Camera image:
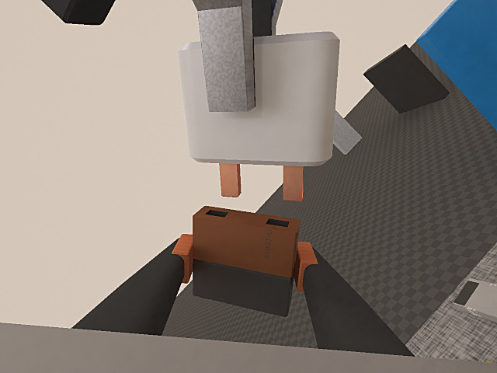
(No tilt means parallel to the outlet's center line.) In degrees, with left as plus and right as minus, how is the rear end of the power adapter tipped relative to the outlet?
+5°
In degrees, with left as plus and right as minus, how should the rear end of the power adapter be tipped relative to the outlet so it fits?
-5°
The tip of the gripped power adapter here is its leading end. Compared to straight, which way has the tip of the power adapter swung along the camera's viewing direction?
Away from the camera
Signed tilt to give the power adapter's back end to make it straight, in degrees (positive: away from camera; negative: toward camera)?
+5°
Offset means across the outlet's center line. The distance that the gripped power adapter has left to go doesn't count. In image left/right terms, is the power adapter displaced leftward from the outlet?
No
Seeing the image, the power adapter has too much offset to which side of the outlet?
The right
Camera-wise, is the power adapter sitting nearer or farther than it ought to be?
farther
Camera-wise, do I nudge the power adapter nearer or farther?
nearer
